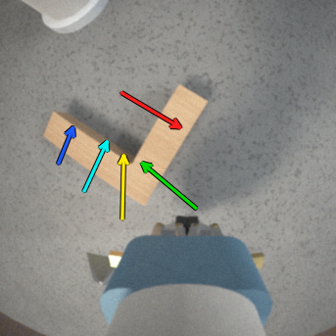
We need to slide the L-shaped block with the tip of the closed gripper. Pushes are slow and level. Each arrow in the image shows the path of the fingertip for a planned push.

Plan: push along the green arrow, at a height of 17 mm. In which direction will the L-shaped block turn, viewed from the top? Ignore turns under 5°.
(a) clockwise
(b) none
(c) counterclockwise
b
